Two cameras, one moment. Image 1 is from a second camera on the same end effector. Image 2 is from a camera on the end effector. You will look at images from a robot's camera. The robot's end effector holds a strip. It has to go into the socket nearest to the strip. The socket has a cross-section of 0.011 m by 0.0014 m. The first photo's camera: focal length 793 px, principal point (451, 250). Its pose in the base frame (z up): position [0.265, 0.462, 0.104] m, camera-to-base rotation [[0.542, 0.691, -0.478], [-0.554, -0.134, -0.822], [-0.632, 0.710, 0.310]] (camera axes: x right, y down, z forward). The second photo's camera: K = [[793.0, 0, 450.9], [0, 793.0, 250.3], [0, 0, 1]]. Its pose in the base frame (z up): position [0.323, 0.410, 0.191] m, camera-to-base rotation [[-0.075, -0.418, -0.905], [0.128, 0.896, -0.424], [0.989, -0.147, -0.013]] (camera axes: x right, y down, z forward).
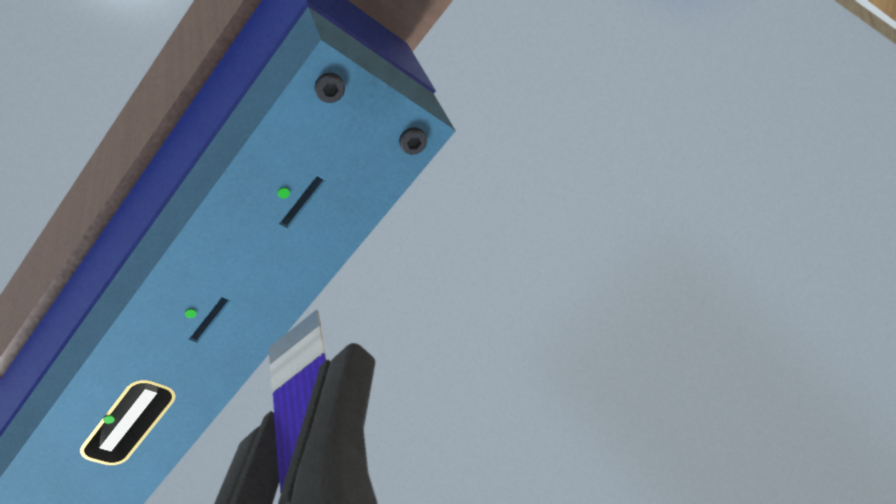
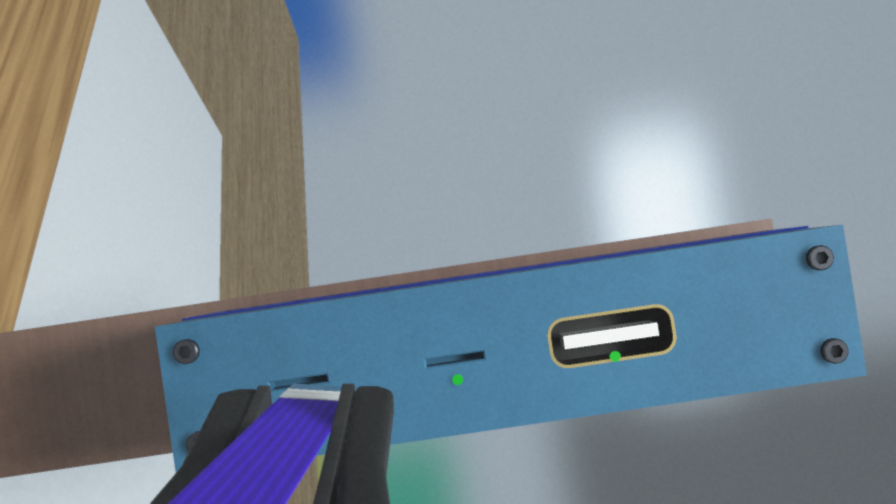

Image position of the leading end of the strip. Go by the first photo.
(293, 329)

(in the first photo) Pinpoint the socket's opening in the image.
(302, 202)

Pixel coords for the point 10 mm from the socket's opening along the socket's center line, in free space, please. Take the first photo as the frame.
(309, 234)

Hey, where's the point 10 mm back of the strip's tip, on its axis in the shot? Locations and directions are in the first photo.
(298, 373)

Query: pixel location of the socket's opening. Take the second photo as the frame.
(298, 382)

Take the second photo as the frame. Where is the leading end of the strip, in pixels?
(324, 387)

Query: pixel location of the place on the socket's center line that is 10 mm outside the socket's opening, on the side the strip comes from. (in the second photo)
(286, 390)

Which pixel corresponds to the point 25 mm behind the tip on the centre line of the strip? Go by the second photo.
(292, 426)

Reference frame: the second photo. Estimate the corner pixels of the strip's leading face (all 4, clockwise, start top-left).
(293, 383), (356, 387), (356, 390), (293, 386)

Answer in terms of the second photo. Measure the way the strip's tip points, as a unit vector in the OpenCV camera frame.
[0.01, -0.03, 1.00]

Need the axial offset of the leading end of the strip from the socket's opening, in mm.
23.2

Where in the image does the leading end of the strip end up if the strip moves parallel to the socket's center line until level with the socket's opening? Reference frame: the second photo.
(346, 367)

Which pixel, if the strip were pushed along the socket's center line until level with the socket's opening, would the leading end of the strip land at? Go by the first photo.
(278, 244)

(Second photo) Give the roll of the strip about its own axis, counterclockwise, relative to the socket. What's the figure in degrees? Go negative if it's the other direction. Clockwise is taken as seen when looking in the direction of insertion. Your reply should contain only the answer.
-12

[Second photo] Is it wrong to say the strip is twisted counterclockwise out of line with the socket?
Yes

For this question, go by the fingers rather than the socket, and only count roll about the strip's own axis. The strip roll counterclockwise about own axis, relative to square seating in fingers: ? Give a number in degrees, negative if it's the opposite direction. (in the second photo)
-5

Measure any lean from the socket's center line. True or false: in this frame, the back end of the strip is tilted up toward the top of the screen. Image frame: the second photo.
False

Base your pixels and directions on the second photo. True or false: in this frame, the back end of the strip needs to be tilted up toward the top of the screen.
True

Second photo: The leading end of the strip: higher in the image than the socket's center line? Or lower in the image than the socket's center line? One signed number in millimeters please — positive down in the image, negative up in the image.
-2.8

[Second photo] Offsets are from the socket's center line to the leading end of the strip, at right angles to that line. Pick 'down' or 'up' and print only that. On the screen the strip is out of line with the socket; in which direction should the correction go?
down

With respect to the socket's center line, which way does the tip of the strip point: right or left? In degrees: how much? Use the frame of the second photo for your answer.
1° left

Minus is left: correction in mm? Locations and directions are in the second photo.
-9.1 mm

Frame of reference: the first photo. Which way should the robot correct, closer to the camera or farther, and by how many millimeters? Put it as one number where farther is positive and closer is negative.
-7.8 mm

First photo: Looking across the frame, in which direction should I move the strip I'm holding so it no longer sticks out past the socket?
To the right.

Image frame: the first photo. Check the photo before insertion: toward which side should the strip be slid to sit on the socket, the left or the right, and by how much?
The right, 5.5 mm

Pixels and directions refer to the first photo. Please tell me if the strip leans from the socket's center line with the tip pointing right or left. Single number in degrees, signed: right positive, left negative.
2

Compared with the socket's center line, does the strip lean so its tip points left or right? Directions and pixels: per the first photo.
right
